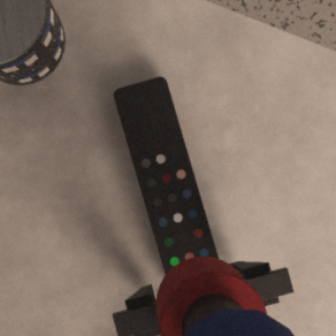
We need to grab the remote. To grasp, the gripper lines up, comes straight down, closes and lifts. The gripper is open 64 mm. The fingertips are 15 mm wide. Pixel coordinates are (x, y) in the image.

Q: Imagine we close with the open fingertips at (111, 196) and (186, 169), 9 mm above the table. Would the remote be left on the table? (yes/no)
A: yes
